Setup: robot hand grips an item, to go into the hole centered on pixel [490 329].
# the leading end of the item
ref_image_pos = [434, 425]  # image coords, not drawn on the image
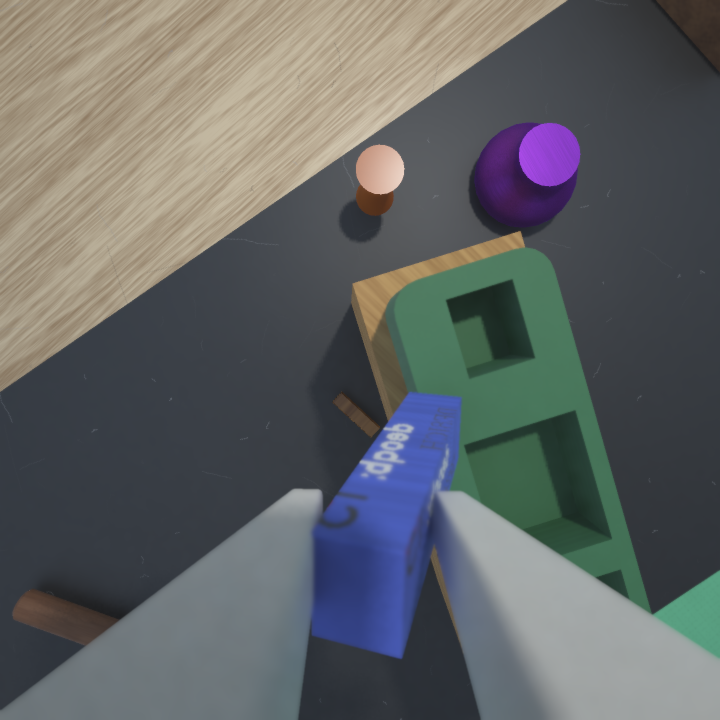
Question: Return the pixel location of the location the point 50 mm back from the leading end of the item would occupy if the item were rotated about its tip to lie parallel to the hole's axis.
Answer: [478, 474]
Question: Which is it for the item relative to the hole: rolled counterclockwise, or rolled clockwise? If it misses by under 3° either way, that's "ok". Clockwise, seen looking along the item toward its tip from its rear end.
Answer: clockwise
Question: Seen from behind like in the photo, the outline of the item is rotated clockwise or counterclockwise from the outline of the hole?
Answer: clockwise
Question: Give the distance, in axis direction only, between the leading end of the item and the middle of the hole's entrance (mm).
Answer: 4 mm
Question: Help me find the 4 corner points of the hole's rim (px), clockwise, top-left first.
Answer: [445, 299], [512, 278], [535, 358], [469, 379]
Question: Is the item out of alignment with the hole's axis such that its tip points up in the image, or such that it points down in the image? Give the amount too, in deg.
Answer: up, 10°
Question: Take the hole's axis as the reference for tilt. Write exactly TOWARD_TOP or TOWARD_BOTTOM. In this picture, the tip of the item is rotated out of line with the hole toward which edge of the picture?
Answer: TOWARD_TOP
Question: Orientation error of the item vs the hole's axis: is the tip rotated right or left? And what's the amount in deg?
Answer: right, 19°
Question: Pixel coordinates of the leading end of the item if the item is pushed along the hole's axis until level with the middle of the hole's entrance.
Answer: [431, 422]
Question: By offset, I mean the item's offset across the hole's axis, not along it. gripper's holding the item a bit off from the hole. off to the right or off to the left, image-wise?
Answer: to the left
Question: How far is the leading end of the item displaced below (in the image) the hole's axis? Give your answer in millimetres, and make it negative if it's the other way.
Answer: +28
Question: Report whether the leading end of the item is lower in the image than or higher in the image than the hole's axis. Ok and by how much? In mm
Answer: lower, 28 mm
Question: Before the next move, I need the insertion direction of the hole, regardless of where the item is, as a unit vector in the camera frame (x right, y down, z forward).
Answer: [-0.02, -0.06, 1.00]
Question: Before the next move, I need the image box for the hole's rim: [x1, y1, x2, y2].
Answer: [445, 278, 535, 379]
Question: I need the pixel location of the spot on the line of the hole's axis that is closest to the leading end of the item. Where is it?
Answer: [494, 329]
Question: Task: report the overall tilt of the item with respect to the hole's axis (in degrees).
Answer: 22°
